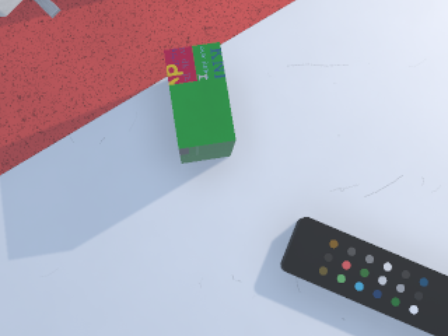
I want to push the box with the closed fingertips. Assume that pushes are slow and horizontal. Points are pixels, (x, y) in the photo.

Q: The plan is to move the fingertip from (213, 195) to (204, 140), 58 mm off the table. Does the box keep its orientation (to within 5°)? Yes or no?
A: Yes
